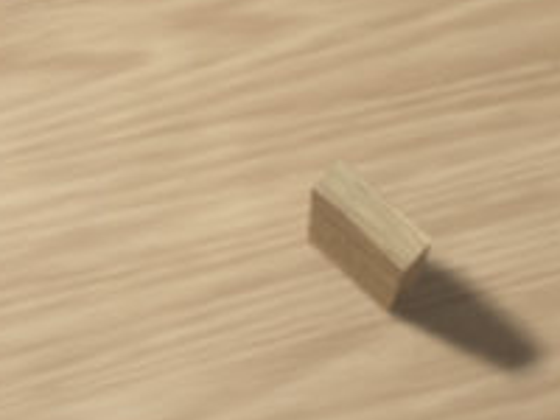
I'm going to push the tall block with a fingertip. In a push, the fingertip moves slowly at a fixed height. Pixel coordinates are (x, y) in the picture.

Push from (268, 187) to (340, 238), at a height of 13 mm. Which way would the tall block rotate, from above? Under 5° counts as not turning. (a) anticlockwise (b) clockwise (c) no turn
c

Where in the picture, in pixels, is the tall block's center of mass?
(365, 240)
